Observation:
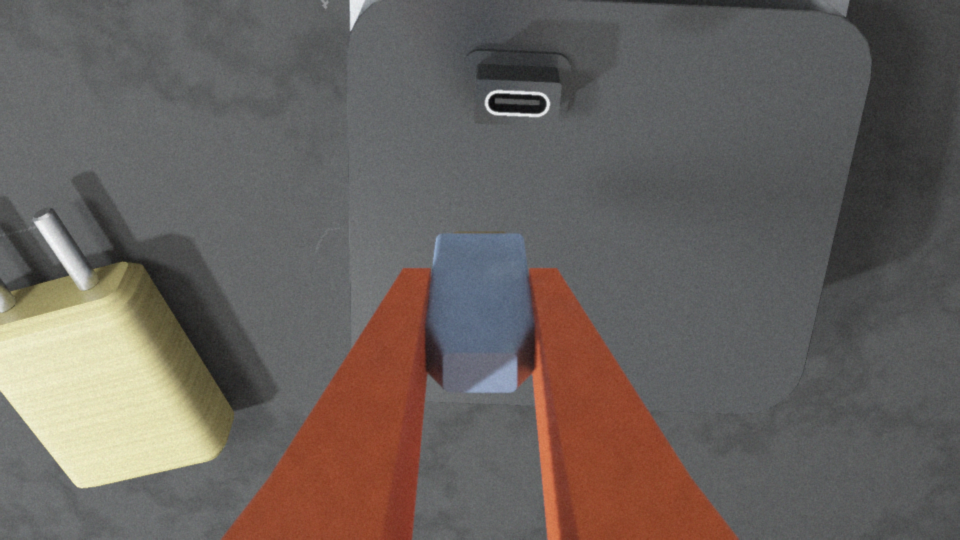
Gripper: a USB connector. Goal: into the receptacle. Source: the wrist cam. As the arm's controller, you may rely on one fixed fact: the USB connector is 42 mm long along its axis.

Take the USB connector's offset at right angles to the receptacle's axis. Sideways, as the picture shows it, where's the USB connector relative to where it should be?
Too far left
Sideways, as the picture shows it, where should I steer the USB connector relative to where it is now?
Further right
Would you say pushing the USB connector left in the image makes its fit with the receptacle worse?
Yes
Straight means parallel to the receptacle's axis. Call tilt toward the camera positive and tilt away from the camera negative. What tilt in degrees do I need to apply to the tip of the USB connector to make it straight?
+8°
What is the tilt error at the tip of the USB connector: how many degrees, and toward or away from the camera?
8° away from the camera
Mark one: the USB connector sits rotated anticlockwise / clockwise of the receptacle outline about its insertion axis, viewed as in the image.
anticlockwise
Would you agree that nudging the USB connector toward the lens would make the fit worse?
No
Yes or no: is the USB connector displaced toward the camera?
No
